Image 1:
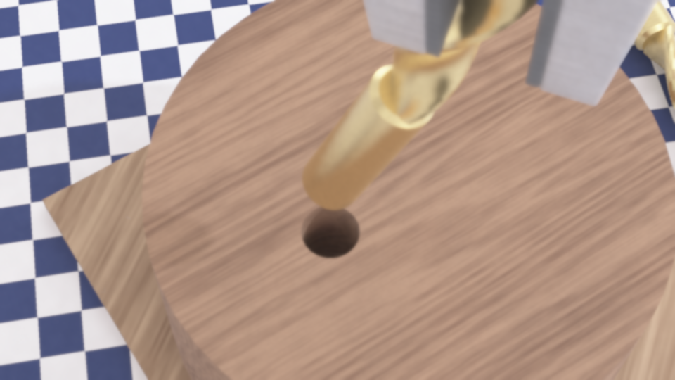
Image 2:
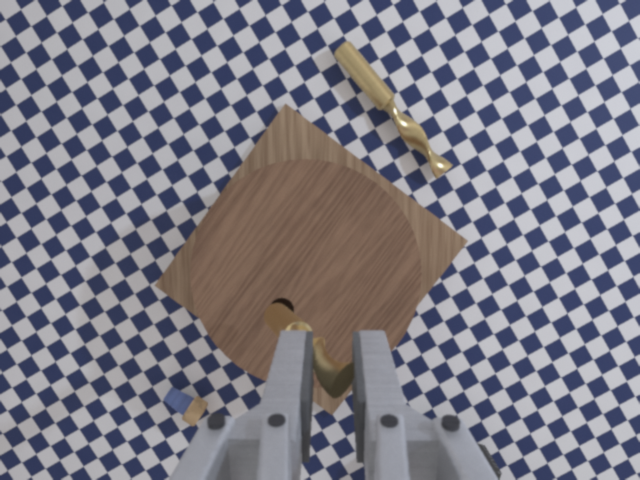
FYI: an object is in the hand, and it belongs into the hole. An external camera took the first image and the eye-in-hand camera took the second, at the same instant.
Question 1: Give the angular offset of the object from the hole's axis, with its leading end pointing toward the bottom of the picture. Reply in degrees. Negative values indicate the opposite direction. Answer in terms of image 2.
+1
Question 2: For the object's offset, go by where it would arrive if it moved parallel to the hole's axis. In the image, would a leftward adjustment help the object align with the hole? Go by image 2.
No
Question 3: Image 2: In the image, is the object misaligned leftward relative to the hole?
Yes
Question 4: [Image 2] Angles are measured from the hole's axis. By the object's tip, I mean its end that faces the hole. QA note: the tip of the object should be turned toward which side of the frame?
Right
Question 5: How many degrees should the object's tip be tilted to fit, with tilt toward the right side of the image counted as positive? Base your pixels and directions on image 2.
19°
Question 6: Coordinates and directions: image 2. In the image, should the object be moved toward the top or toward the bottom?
Bottom
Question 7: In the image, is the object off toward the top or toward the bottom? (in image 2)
Top
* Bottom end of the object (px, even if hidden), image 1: (329, 183)
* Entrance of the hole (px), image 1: (330, 231)
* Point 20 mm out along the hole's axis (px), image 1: (330, 188)
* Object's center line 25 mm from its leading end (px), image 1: (370, 134)
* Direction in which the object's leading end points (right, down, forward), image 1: [-0.32, 0.37, 0.87]
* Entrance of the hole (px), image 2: (281, 309)
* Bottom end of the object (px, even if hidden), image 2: (276, 315)
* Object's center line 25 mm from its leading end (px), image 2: (288, 327)
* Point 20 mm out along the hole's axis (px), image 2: (277, 319)
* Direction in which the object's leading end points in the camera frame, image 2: [-0.30, -0.07, 0.95]
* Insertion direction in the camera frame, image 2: [0.02, -0.09, 1.00]
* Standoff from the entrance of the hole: 18.6 mm
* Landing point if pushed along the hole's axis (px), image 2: (280, 306)
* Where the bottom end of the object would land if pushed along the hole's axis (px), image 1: (329, 224)
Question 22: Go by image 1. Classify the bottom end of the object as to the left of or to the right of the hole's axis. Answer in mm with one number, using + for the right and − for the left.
-0.3
